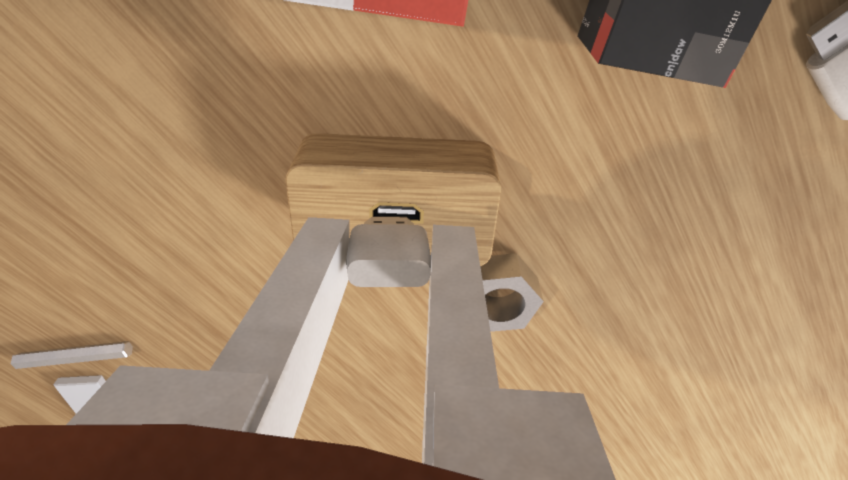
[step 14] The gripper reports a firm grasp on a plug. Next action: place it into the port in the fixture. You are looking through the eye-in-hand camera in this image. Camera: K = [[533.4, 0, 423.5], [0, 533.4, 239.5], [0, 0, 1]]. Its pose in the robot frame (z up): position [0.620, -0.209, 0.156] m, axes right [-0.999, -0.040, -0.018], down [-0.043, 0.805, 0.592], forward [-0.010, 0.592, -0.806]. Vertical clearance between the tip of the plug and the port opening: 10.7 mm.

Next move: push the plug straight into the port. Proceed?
No. Tilt the plug's rear end 3 degrees left and 14 degrees away from the camera, pivoting on its tip. Move the plug 2 mm right and 3 mm away from the camera. Then slide it straight in.
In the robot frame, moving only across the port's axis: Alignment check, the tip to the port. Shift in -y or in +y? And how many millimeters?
+y, 3 mm
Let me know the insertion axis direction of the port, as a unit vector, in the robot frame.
[0.00, 0.00, -1.00]
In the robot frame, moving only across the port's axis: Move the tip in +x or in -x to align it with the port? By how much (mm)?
-x, 2 mm
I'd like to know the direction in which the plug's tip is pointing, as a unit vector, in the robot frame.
[0.07, 0.23, -0.97]
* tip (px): [388, 224]
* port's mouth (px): [396, 212]
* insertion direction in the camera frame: [0.02, -0.59, 0.81]
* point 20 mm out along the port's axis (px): [392, 253]
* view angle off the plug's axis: 21 degrees
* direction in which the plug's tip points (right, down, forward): [-0.06, -0.39, 0.92]
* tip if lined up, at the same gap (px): [394, 233]
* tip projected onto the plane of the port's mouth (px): [391, 203]
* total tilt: 14 degrees
